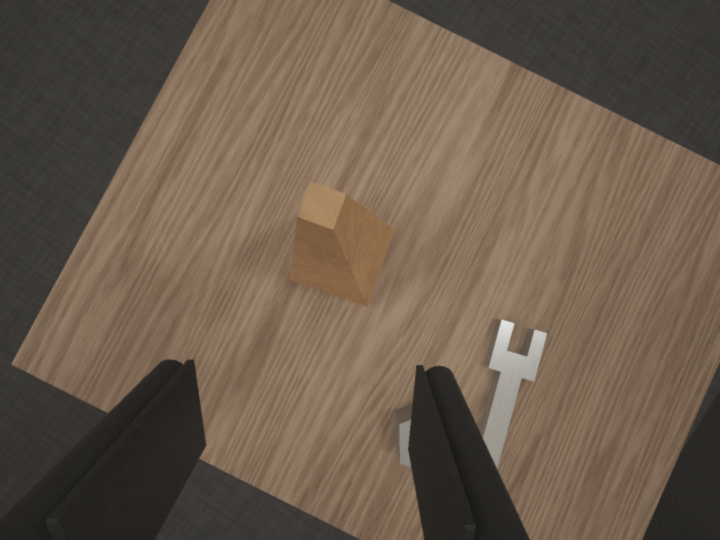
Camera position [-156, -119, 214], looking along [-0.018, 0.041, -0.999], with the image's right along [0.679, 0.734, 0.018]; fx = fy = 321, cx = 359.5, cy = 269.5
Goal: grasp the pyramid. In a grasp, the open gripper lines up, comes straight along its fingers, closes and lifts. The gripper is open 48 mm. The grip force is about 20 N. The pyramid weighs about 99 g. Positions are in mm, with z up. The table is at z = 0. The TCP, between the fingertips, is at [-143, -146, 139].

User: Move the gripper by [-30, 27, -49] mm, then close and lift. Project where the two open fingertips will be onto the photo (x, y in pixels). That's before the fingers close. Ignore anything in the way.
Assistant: [261, 249] and [386, 253]

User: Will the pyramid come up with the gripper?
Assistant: Yes.
